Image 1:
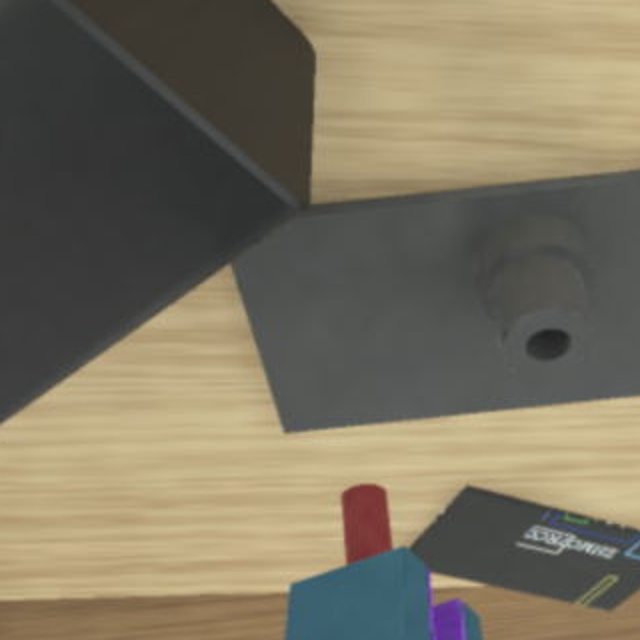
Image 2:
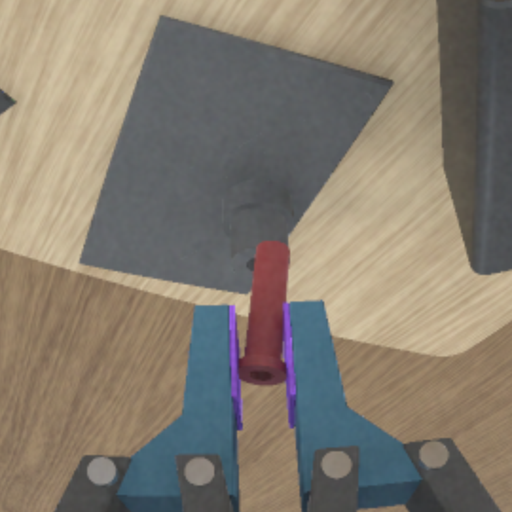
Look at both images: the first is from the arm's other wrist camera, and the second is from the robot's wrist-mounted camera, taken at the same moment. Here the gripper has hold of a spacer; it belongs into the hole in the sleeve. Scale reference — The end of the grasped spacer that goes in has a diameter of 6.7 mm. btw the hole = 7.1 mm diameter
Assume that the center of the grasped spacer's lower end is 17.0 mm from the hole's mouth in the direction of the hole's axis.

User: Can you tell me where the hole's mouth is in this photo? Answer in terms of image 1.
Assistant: x=548, y=345
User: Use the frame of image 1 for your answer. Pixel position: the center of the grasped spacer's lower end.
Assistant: x=363, y=495
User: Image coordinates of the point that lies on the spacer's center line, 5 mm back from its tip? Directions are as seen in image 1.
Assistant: x=366, y=526
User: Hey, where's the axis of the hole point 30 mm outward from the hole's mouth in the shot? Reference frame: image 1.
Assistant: x=585, y=514
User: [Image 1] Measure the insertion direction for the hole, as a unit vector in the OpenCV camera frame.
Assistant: [-0.07, -0.70, 0.71]
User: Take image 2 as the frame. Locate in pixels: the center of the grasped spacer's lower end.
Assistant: x=273, y=250
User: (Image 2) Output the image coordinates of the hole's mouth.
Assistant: x=260, y=264
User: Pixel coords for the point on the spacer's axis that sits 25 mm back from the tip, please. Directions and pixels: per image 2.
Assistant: x=262, y=364
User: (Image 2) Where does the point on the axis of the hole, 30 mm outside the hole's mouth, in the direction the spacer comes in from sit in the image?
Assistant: x=266, y=374
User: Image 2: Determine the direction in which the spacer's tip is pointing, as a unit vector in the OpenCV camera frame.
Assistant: [0.06, -0.70, 0.71]
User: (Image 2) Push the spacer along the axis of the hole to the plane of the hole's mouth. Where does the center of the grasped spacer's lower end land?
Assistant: x=268, y=184
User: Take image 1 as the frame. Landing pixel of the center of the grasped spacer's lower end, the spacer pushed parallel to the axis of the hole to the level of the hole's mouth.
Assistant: x=362, y=405
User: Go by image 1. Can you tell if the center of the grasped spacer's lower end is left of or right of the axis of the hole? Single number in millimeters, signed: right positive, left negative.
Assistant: -29.9
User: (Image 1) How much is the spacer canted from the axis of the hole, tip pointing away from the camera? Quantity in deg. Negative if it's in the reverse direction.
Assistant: -7
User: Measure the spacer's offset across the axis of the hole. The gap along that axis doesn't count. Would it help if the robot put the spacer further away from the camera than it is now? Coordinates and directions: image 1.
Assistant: No
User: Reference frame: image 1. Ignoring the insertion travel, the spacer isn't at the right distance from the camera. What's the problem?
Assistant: It's too far from the camera.
